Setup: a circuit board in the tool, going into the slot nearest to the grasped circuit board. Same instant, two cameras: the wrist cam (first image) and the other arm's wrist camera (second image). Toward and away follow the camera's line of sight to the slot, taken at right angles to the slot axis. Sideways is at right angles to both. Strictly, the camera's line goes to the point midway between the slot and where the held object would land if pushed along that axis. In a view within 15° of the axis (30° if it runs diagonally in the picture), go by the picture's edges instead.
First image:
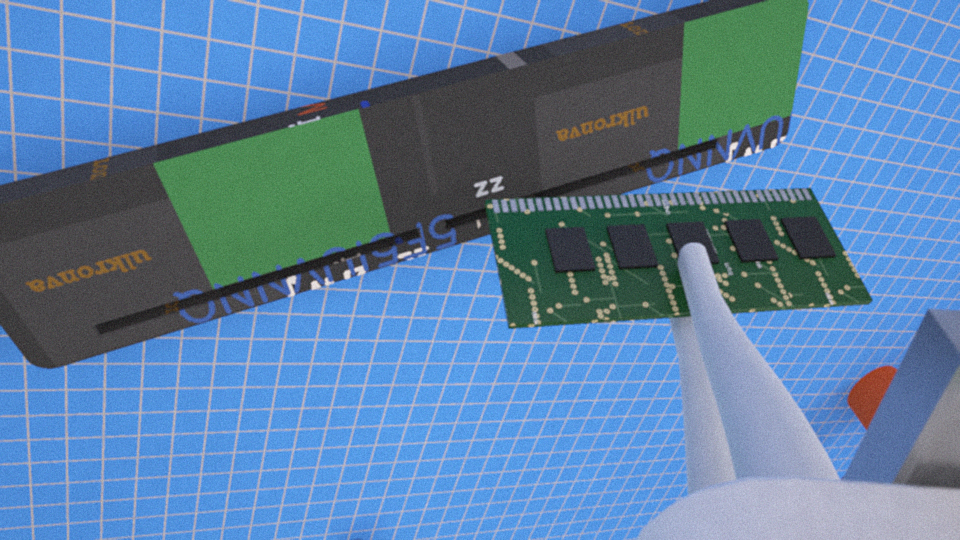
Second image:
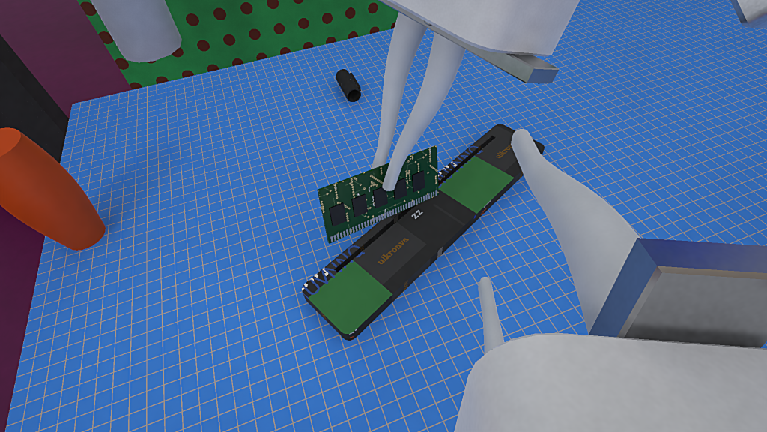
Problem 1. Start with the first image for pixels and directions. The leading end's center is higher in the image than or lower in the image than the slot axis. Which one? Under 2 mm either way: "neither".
higher
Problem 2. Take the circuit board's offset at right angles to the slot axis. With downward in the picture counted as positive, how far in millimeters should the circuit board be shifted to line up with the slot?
+9 mm
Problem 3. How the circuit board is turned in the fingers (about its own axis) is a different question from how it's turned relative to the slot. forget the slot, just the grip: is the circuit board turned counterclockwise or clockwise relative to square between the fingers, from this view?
clockwise
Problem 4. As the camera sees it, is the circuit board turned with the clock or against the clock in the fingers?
with
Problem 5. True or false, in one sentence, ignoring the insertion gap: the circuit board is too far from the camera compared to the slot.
False, it is not too far from the camera.
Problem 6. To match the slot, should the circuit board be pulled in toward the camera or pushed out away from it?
Pushed out
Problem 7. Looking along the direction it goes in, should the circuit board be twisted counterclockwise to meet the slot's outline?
Yes.
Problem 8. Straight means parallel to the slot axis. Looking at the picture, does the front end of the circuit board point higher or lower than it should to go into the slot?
higher
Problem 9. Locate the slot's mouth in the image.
(586,183)
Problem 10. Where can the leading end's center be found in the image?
(653,195)
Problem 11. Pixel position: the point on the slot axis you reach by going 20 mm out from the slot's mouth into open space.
(621,219)
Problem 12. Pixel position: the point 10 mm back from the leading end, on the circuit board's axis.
(665,228)
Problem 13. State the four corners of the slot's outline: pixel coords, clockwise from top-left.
(446,220), (716,138), (716,148), (448,230)
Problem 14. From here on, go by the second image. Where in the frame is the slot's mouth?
(381,231)
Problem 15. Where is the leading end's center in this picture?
(387,217)
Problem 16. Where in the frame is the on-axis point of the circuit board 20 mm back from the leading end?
(384,187)
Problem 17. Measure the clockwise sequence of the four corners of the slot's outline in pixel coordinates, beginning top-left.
(334,268), (419,197), (422,199), (337,271)
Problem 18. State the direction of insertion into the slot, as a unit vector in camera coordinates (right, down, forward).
[0.05, 0.62, 0.78]
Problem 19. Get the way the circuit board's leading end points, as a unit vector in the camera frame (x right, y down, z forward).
[0.10, 0.86, 0.51]
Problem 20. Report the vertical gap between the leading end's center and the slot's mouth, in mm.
29 mm
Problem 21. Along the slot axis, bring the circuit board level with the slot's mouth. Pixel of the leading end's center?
(389,244)
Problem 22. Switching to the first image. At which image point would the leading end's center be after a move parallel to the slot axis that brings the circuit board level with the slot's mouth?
(598,143)
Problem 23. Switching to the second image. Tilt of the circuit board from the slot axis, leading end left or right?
right
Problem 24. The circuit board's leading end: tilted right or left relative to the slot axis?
right
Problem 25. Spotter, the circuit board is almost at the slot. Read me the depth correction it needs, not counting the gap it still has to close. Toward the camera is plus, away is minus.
-11 mm
